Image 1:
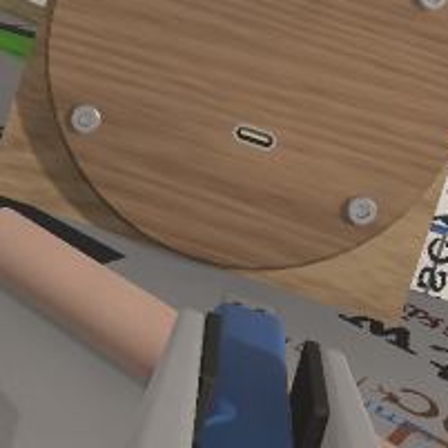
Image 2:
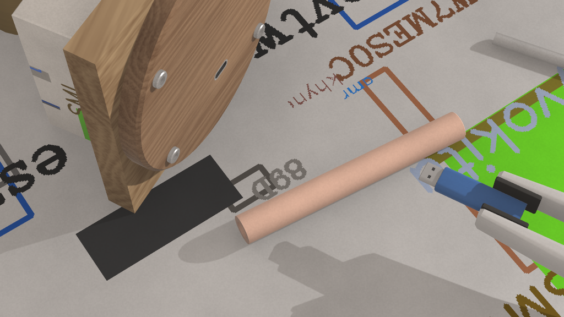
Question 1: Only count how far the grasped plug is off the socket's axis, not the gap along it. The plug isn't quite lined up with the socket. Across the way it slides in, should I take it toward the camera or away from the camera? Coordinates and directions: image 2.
toward
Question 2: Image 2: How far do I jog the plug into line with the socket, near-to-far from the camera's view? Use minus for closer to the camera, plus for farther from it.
-6 mm
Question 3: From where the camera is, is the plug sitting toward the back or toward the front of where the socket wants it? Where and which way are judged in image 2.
back
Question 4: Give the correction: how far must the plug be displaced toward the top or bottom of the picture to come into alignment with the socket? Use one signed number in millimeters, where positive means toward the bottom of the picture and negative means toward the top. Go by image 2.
-3 mm
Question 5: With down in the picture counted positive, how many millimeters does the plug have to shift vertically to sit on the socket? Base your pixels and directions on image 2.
-3 mm
